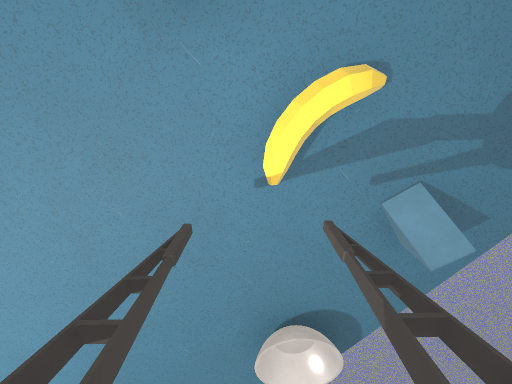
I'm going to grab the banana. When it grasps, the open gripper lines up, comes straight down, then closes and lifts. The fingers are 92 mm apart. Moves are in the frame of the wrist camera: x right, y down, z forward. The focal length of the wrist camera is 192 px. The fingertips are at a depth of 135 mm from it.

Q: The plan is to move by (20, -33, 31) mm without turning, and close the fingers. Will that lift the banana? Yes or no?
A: No
